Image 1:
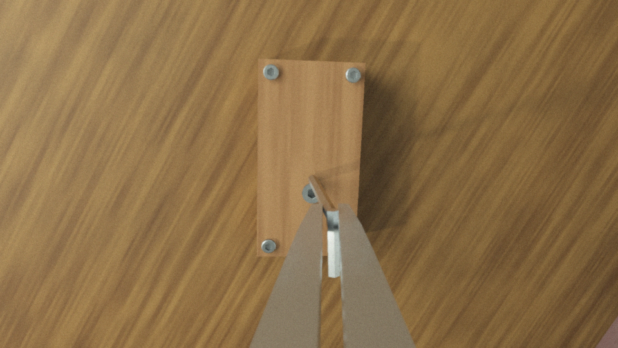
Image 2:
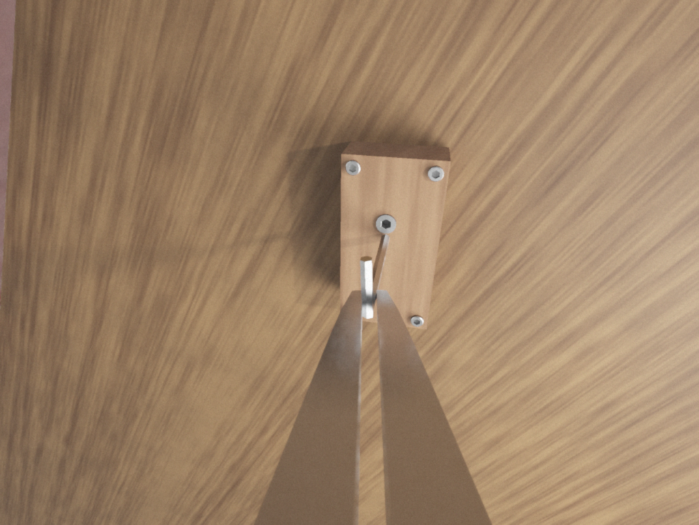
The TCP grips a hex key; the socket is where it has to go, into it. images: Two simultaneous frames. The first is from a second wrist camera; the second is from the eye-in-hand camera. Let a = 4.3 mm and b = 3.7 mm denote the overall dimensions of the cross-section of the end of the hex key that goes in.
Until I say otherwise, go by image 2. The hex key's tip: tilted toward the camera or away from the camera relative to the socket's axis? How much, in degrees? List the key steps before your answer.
Tip at [385, 237]
50 mm back along its center line: [370, 296]
If it were straight, that would be at [370, 296]
The difference has a component of 0.0 px toward the camera
At about 2.23 px/mm, that's 0.0 / 2.23 = 0.0 mm
Its back end leans asin(0.0 / 50) = 0° that way
Answer: 0°
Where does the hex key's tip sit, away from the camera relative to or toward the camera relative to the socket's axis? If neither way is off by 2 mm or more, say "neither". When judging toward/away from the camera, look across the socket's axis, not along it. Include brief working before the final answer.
Image 2: tip at [385, 237], socket at [385, 224]
Image 1: tip at [312, 178], socket at [312, 193]
Let g be the gap along the axis, d the offset away from image 2's camera, and s the offset to the right in image 2
s ≈ 1.4 mm
In image 2 it looks 6.2 mm out along the axis: 0.42 g + 0.91 d - 0.01 s = 6.2
In image 1 it looks -6.1 mm out along the axis: 0.27 g - 0.78 d - 0.56 s = -6.1
Solving: g = 0.0 mm, d = 6.8 mm
Answer: Away
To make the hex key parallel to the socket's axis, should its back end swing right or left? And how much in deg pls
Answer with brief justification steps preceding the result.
Tip at [385, 237]
50 mm back along its center line: [370, 296]
If it were straight, that would be at [370, 296]
The difference has a component of 0.0 px left
At about 2.73 px/mm, that's 0.0 / 2.73 = 0.0 mm
Its back end leans asin(0.0 / 50) = 0° that way
Answer: 0°
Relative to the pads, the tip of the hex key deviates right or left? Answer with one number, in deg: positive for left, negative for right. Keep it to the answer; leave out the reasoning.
-9
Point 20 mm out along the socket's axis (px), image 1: [317, 205]
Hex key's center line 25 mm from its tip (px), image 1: [319, 191]
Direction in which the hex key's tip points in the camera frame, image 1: [-0.10, -0.20, 0.98]
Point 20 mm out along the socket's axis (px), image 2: [380, 243]
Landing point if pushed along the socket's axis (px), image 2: [385, 237]
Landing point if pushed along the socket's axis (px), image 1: [312, 178]
